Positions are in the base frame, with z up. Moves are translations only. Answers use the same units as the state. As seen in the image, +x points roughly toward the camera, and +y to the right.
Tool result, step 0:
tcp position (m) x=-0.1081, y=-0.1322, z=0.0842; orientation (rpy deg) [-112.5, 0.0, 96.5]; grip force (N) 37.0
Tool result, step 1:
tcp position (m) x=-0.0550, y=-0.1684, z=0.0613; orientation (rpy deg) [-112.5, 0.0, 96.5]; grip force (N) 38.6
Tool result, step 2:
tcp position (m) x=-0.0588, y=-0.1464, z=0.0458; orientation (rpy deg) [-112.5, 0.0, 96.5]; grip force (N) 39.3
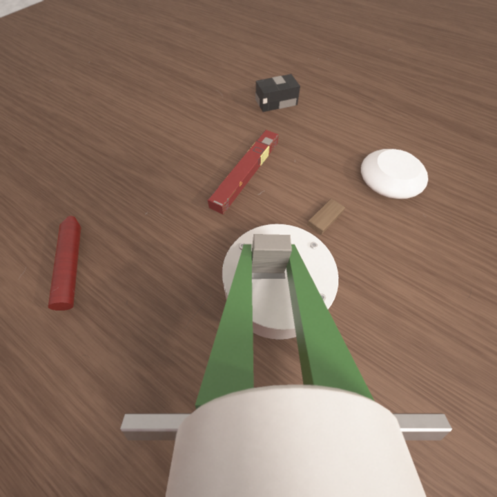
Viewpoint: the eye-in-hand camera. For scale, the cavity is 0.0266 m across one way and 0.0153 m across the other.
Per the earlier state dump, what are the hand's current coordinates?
x=-0.0588, y=-0.1464, z=0.0458

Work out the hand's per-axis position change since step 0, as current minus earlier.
x=0.0493, y=-0.0142, z=-0.0384
